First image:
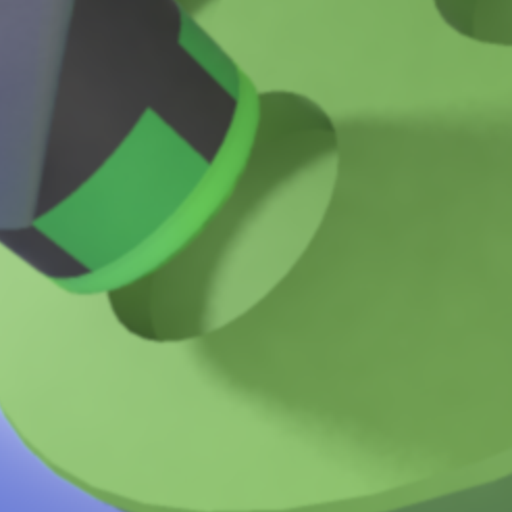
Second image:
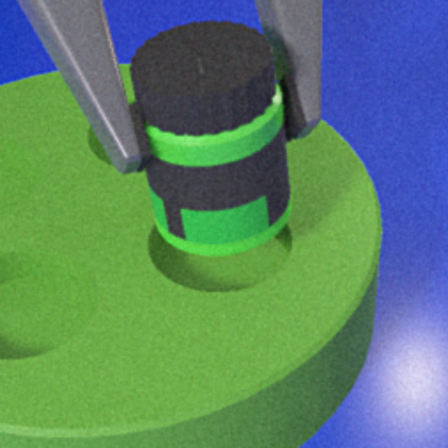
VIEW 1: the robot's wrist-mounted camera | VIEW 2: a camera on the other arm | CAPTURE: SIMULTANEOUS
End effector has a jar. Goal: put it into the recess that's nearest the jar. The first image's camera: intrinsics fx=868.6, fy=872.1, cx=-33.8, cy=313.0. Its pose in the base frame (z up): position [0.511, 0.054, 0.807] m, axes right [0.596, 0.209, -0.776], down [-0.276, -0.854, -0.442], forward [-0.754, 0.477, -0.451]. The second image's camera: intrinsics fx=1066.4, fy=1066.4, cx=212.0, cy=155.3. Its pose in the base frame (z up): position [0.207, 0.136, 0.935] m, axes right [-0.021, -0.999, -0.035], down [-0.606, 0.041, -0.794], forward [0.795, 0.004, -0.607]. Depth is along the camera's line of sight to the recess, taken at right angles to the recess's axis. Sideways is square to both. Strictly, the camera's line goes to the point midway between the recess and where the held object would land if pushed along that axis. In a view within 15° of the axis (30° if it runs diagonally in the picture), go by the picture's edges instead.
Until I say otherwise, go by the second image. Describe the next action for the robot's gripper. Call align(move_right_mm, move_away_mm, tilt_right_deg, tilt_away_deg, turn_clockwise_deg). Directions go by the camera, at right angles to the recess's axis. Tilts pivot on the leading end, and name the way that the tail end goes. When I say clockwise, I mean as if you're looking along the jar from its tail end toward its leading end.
align(-1.5, 1.1, 5, -1, 0)
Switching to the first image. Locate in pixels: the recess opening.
(208,214)
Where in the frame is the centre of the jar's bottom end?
(151,187)
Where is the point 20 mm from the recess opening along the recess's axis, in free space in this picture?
(115,143)
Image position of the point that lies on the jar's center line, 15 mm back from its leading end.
(79,123)
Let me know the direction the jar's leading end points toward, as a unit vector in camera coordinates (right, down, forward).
[0.75, 0.52, 0.42]
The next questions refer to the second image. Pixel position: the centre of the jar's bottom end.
(223,214)
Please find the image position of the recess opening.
(219,241)
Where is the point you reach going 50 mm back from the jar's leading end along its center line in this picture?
(201,66)
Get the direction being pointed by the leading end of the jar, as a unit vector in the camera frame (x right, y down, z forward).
[0.12, 0.79, 0.59]
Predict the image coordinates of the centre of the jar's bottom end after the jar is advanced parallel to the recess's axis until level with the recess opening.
(225,243)
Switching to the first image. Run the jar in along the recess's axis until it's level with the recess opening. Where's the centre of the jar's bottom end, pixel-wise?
(201,224)
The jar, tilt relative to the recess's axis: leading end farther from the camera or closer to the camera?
Closer
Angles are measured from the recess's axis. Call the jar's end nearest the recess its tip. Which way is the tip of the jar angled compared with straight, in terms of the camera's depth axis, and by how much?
Toward the camera, 3°
